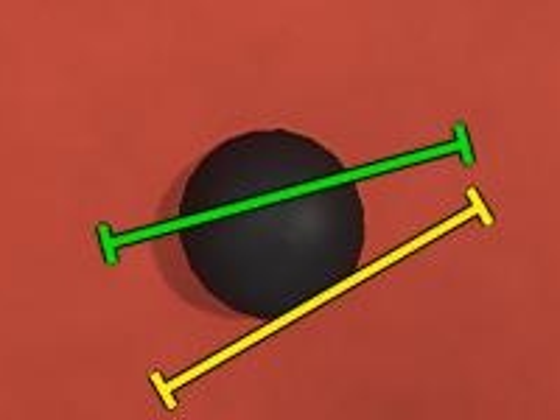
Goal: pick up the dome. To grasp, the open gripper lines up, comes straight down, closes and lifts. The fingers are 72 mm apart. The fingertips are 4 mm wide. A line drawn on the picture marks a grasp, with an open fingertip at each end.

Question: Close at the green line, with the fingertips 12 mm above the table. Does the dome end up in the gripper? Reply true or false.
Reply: false
